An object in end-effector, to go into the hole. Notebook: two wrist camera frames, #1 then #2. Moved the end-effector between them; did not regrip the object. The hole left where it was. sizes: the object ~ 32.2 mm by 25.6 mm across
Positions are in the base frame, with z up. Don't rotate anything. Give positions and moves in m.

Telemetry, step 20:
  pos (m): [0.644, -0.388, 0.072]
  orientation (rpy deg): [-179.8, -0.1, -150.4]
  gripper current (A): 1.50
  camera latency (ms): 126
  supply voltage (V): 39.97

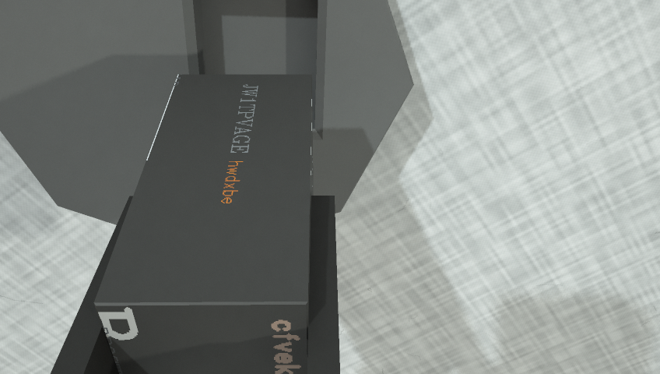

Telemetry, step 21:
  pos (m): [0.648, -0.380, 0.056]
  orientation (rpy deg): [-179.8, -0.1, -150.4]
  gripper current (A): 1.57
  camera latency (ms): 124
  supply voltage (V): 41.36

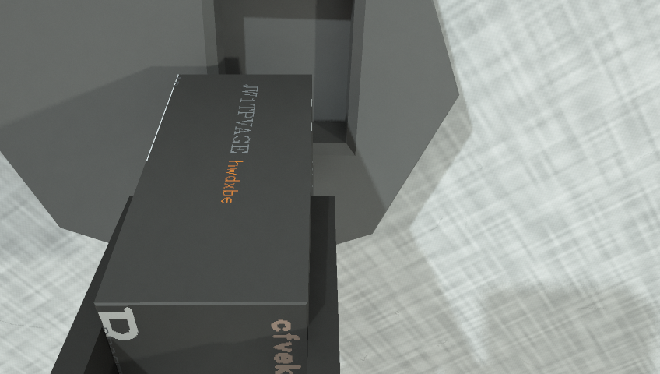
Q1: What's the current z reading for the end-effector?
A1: 0.056
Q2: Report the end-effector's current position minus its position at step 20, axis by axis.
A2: [0.004, 0.008, -0.016]
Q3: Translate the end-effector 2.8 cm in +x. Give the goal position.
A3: [0.676, -0.380, 0.056]
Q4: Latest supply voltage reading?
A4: 41.36 V
